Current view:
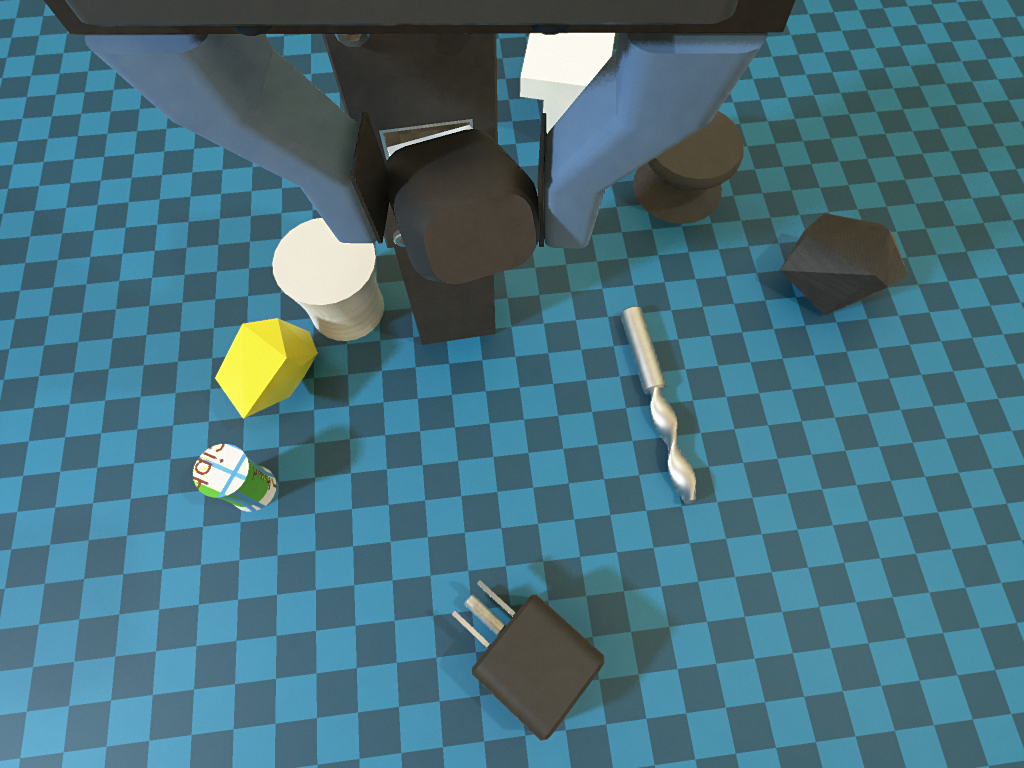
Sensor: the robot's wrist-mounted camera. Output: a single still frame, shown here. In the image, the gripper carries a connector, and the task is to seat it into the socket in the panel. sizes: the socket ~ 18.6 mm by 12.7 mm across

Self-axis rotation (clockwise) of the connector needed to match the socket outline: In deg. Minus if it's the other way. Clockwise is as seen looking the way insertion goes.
4
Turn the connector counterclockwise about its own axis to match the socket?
no
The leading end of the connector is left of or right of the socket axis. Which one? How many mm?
right, 1 mm
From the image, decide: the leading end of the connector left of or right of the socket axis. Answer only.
right
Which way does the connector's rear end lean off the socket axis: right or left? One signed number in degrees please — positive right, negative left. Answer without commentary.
7
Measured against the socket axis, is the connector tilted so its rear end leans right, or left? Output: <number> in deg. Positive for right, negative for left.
7
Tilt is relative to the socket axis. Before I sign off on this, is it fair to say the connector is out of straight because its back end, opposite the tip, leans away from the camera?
No
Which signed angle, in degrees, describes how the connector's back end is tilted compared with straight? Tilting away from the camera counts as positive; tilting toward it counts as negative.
-32°
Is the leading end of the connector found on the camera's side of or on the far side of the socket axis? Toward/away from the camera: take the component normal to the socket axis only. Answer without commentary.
camera's side
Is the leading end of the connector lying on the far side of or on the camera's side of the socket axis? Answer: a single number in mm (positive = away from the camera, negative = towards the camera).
-1
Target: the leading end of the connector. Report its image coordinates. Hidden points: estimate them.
x=435, y=164
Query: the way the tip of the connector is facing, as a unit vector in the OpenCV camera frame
[-0.27, -0.56, 0.78]
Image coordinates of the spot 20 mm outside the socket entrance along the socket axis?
x=441, y=222
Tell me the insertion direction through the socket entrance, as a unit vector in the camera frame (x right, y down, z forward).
[-0.17, -0.92, 0.36]
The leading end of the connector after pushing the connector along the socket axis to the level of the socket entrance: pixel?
x=432, y=143
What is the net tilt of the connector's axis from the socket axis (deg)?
33°
